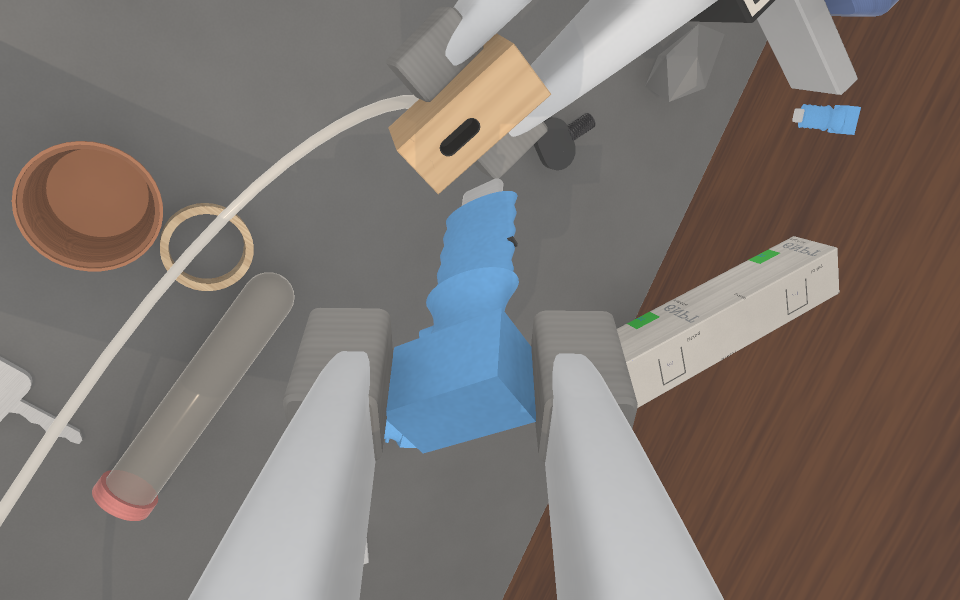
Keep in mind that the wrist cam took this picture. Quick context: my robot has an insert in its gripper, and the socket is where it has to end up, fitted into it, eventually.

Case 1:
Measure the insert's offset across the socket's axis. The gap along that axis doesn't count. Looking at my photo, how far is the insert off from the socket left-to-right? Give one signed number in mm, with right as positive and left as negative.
+0.7 mm
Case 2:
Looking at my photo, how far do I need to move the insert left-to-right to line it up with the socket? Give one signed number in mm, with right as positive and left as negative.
-0.7 mm
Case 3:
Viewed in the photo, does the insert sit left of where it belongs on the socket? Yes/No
No
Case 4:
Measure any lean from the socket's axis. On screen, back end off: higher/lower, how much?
Lower, 14°
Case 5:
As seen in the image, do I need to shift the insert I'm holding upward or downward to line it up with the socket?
upward
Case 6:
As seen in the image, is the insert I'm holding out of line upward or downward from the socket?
downward
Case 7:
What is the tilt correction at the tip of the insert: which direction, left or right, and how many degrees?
Left, 16°
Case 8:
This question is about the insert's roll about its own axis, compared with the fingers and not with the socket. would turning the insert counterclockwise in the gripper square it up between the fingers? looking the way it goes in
no
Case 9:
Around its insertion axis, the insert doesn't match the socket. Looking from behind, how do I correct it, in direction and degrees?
Counter-clockwise by 8°
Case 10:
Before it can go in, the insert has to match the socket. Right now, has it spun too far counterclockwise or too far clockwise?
clockwise
